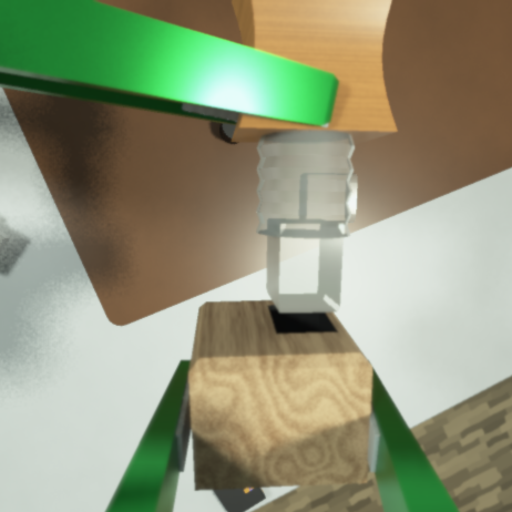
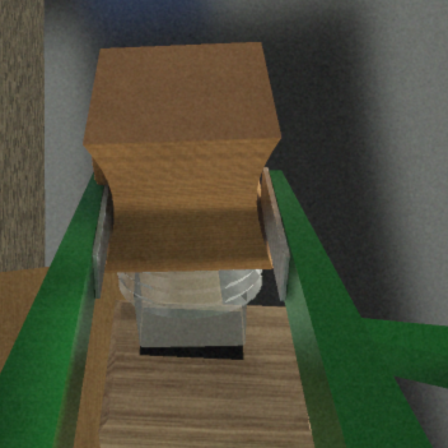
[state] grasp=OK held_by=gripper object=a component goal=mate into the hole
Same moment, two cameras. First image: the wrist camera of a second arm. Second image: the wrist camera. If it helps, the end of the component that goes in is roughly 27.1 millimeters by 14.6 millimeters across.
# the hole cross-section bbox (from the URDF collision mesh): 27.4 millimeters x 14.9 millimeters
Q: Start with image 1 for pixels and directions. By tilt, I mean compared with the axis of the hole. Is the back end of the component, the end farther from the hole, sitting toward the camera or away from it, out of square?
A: Away from it

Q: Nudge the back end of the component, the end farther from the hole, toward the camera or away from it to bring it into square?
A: Toward the camera
